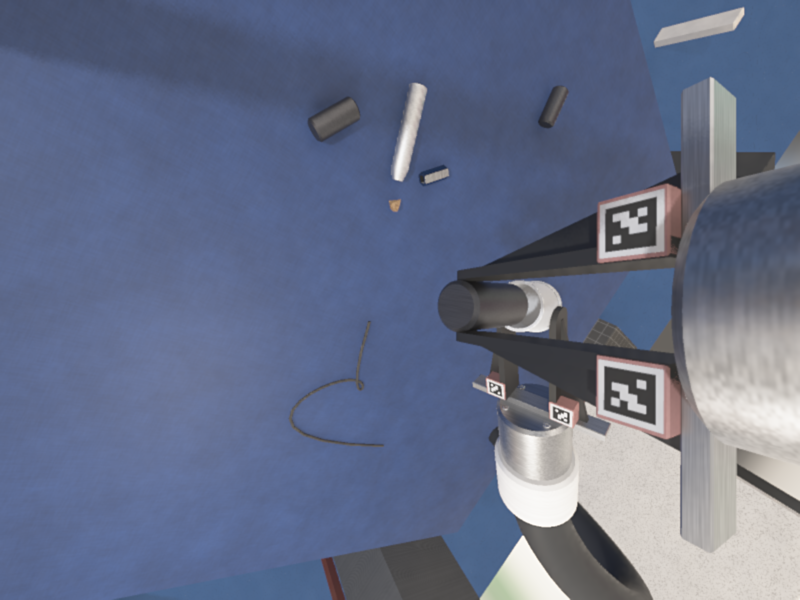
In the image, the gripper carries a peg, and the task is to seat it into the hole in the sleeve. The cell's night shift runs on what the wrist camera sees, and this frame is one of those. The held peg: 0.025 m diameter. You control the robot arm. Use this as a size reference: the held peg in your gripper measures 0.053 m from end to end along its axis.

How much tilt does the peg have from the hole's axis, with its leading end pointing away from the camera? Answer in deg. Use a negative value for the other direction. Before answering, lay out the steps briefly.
Leading end at (509, 304)
50 mm back along its center line: (458, 306)
If it were straight, that would be at (461, 303)
The difference has a component of 2.6 px further from the camera
At about 1.75 px/mm, that's 2.6 / 1.75 = 1.5 mm
Its rear end leans asin(1.5 / 50) = 2° that way, so its leading end points nearer to the camera
Answer: -2
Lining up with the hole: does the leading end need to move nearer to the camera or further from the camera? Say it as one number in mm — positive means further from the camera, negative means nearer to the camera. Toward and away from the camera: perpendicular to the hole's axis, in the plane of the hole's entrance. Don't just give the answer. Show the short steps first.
Leading end at (509, 304), hole at (517, 305)
Gap along the axis ≈ 26.1 mm
Pushed straight in, it lands at (527, 305)
Its miss has a component of 9.8 px nearer to the camera
Scale that way ≈ 1.48 px/mm
Offset = 9.8 / 1.48 = 6.6 mm
Answer: 6.6
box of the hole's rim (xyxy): [496, 283, 540, 328]
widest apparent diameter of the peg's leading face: 35 px
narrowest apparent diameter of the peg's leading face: 33 px
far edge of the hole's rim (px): (496, 305)
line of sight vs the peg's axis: 27°
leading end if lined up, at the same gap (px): (498, 305)
